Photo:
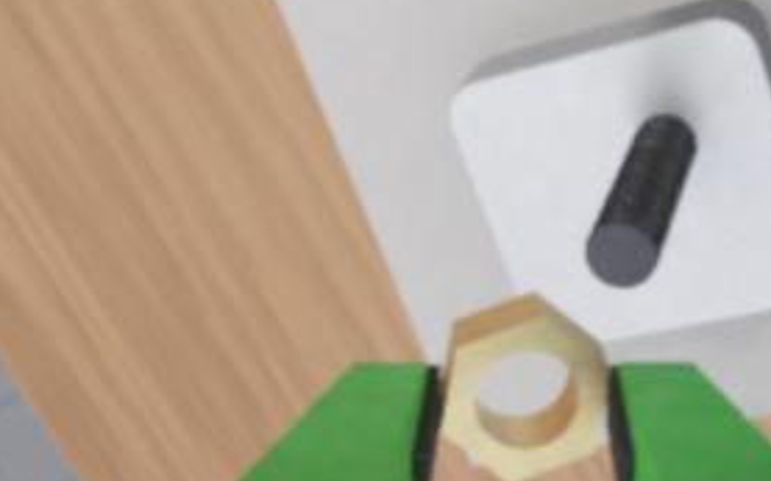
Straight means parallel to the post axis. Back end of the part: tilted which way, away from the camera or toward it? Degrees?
Toward the camera, 16°
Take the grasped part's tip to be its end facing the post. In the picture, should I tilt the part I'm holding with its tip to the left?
No
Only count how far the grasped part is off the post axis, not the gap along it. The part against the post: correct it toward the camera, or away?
away
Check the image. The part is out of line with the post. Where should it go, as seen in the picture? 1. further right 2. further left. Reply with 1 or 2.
1
